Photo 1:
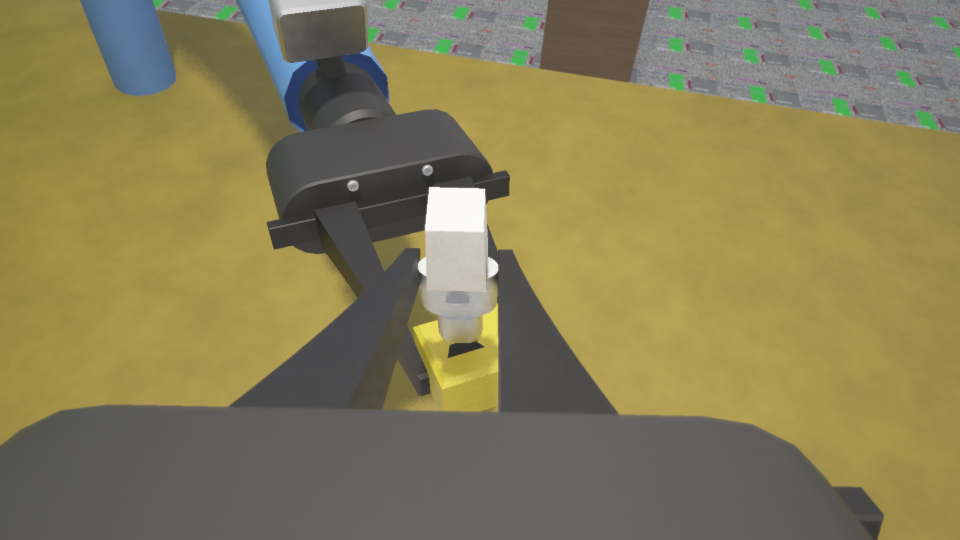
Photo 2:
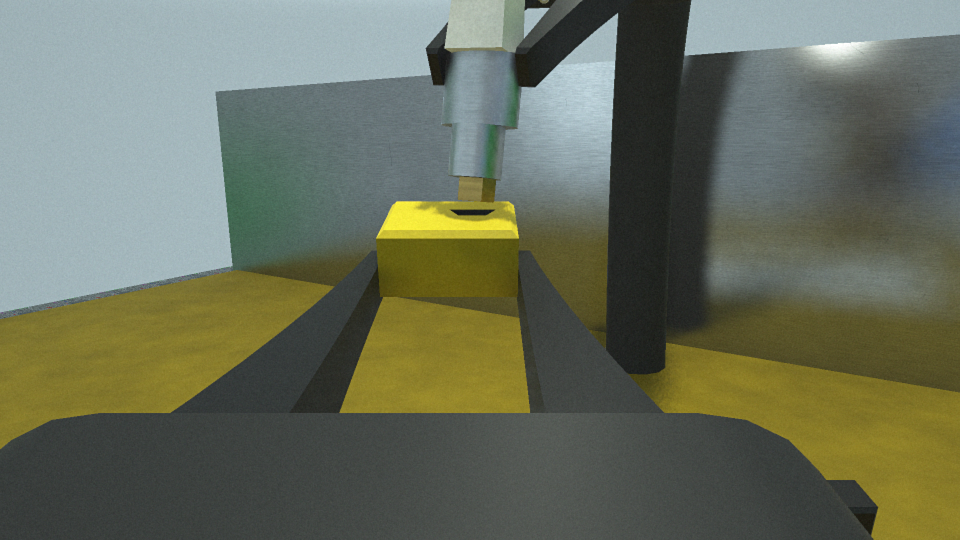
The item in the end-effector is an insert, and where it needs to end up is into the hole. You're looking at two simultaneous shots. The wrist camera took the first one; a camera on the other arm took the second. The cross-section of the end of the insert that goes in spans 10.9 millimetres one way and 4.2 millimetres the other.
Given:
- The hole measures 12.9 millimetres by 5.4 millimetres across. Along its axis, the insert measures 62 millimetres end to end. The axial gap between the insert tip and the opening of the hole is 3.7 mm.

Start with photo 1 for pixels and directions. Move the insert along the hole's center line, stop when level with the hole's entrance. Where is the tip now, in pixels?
(461, 343)
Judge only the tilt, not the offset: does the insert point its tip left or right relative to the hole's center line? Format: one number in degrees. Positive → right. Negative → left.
0
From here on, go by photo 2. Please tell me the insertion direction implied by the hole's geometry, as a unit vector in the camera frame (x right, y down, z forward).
[0.00, 0.93, 0.38]
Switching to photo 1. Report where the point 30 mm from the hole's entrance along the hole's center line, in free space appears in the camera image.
(459, 273)
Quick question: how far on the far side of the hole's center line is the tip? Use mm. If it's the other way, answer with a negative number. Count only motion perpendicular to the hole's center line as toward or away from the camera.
1.6
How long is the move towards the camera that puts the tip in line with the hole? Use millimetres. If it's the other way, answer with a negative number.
1.6
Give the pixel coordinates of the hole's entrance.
(463, 347)
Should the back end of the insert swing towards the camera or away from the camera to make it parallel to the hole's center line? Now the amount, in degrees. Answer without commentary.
17° away
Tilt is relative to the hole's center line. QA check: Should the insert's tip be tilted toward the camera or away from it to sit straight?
The tip should be tilted 17° toward the camera.
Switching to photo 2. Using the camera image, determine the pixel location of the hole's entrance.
(472, 212)
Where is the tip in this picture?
(472, 201)
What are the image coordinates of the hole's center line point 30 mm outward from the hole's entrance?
(471, 99)
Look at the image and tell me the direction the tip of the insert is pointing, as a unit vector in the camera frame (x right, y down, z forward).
[-0.09, 0.99, 0.10]
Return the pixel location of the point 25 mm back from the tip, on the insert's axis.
(480, 106)
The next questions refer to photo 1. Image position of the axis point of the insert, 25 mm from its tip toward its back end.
(459, 292)
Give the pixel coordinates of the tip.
(461, 335)
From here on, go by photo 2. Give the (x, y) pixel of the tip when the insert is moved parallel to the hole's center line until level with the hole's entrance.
(472, 214)
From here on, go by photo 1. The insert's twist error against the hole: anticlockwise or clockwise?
The twist error is clockwise.
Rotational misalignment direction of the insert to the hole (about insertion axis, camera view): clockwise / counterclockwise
clockwise
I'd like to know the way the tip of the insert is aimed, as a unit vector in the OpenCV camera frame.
[-0.01, 0.57, 0.82]
